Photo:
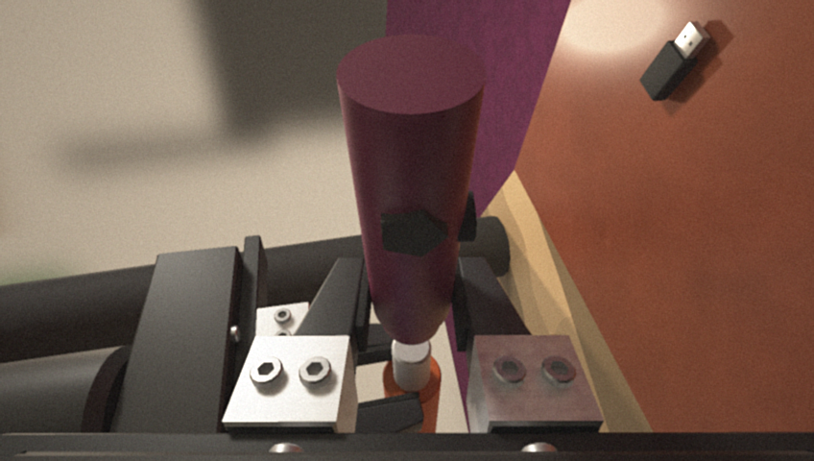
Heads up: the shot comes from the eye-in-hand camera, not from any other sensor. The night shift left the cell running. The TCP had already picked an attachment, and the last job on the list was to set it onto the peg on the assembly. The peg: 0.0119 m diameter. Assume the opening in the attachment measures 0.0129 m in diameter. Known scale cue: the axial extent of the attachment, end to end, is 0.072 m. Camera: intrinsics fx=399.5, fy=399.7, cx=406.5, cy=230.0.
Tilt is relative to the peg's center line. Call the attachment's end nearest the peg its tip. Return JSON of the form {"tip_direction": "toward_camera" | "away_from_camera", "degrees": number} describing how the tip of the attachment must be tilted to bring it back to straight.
{"tip_direction": "toward_camera", "degrees": 6}
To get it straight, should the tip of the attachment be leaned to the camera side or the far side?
Lean it 6° to the camera side.
